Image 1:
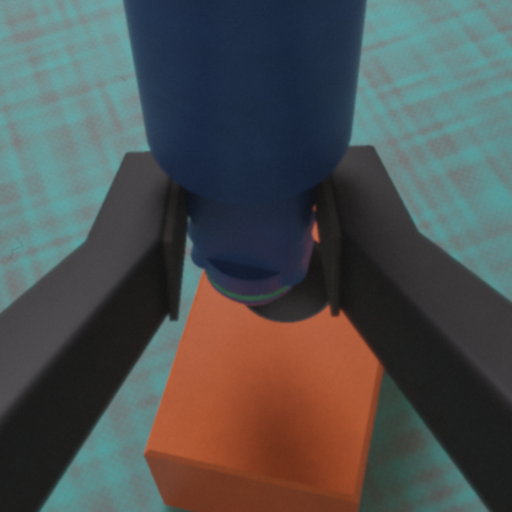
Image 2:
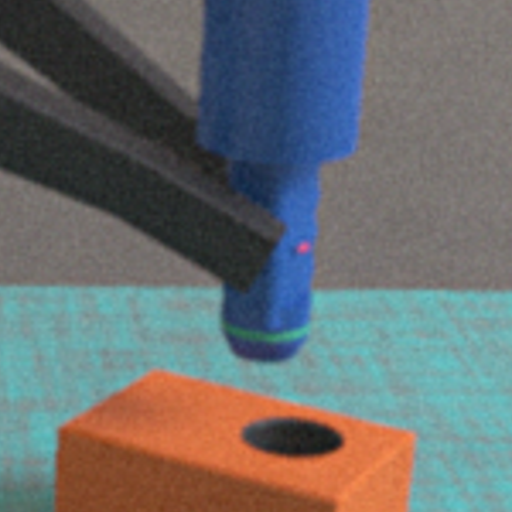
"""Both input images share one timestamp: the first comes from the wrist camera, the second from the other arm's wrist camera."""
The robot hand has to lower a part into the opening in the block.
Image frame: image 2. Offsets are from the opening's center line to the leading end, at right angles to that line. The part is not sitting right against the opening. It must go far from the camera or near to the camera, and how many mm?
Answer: Near to the camera, by 7 mm.
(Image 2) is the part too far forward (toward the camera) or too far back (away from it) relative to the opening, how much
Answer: too far back, 7 mm
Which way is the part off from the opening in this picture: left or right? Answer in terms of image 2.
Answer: left
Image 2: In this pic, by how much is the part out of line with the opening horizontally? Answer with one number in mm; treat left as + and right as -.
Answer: +6 mm
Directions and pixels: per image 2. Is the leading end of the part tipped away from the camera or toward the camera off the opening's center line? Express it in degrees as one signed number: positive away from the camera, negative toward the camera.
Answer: +2
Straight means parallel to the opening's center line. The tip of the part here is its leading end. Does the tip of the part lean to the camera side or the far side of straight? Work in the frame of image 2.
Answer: It leans to the far side, by 2°.
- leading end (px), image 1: (253, 273)
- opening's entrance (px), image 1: (286, 276)
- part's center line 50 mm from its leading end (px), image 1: (247, 51)
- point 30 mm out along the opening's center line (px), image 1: (282, 174)
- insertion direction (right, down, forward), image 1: [0.05, 0.57, 0.82]
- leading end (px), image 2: (263, 350)
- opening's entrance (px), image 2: (292, 437)
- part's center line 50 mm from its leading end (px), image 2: (281, 68)
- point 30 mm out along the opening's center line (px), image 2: (305, 275)
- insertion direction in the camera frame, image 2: [-0.06, 0.91, 0.42]
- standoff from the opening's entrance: 13 mm
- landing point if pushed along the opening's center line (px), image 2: (258, 420)
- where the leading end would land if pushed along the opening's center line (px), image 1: (257, 313)
